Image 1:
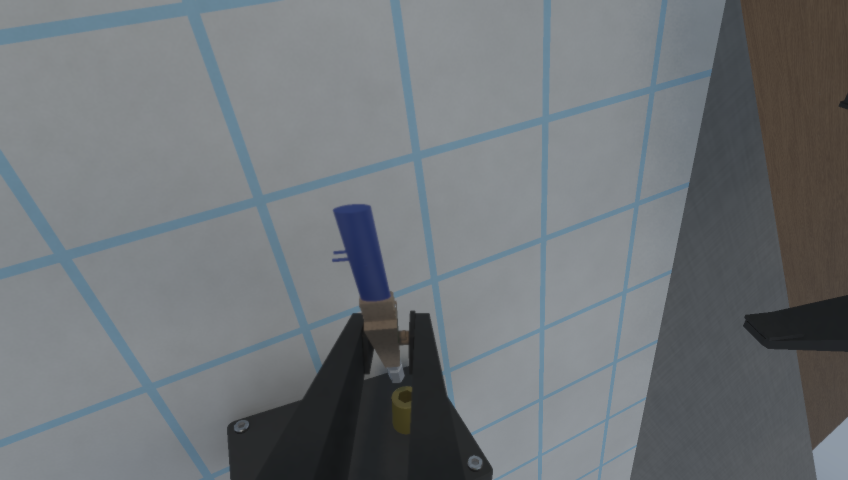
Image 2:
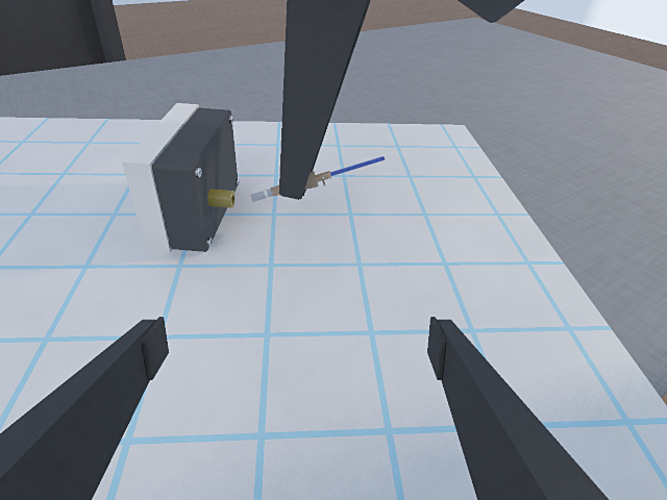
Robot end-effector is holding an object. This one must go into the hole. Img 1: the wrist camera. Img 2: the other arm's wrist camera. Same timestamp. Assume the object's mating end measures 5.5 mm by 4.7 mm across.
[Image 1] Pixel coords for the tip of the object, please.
(397, 376)

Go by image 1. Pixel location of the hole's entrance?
(406, 396)

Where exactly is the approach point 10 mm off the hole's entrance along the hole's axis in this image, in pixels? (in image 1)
(405, 376)

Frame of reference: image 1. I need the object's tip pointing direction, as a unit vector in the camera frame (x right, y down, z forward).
[0.07, 0.65, 0.75]

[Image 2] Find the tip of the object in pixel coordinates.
(252, 198)

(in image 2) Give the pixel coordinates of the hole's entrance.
(233, 199)

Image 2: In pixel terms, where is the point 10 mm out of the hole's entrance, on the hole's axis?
(249, 200)

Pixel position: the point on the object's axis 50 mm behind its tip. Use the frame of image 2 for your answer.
(328, 174)

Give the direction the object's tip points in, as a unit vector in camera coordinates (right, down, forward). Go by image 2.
[-0.96, 0.28, 0.05]

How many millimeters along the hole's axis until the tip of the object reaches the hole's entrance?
11.2 mm

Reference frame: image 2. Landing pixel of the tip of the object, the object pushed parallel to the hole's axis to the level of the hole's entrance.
(234, 196)

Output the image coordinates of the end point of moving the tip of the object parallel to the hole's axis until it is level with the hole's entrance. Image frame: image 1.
(397, 399)

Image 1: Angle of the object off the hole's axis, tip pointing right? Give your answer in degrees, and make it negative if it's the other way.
5.4

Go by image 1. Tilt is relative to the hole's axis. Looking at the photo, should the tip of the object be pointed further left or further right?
It should be pointed further left.

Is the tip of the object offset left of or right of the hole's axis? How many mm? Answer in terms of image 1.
left, 3.1 mm

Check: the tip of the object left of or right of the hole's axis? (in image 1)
left

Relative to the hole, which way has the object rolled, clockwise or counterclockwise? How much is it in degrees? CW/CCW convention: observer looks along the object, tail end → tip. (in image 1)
clockwise, 21.7 degrees

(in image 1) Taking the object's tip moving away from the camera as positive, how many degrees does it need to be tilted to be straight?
-20.6°

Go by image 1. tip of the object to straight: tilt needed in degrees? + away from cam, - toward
-20.6°
